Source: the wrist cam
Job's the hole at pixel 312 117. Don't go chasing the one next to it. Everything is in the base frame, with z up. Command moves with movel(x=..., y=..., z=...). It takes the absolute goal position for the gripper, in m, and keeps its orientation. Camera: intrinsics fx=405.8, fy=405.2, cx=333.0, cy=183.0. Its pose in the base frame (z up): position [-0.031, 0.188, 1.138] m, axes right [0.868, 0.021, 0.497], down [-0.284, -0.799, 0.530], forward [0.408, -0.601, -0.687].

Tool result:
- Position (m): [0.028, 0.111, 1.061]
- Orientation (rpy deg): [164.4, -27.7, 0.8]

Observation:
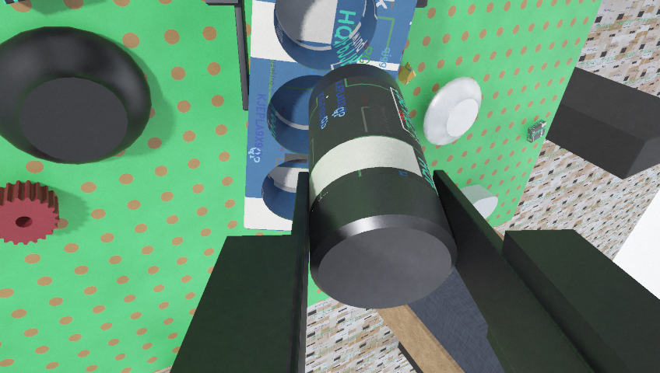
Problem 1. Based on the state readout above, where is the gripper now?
[0.028, 0.111, 1.061]
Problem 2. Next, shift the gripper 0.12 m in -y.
movel(x=0.028, y=-0.009, z=1.061)
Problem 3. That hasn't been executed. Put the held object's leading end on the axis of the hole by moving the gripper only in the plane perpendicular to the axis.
movel(x=0.013, y=0.097, z=1.054)
